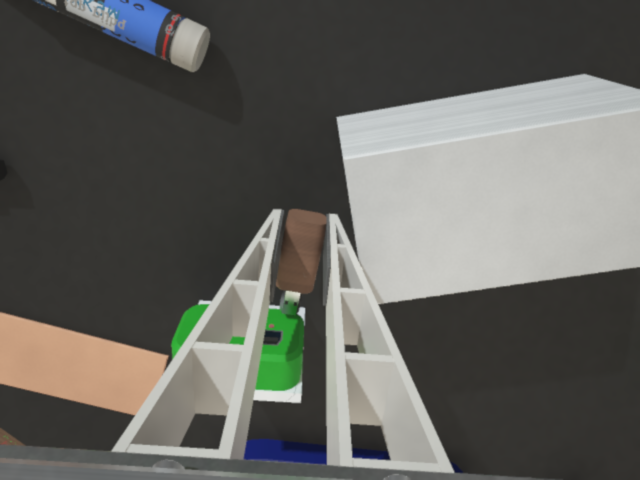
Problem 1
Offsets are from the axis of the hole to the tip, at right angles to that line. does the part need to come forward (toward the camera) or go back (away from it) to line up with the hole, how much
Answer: forward, 13.4 mm

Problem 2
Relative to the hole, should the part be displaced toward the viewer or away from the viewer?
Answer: Toward the viewer

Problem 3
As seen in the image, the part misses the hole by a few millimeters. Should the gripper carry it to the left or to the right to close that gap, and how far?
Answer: To the left, 6.9 mm

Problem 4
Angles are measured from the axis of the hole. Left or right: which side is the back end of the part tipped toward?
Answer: Right

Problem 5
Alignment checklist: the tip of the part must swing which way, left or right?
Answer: right
